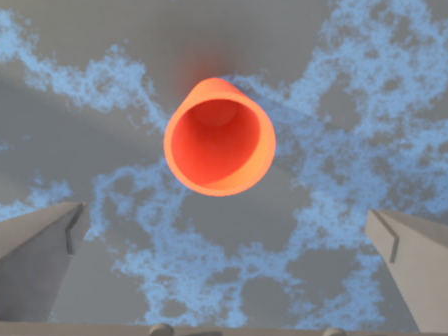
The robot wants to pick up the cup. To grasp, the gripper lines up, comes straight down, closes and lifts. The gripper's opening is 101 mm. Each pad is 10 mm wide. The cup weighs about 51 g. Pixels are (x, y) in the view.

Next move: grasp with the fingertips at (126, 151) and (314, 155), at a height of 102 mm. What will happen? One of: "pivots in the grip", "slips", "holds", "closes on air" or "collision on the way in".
closes on air
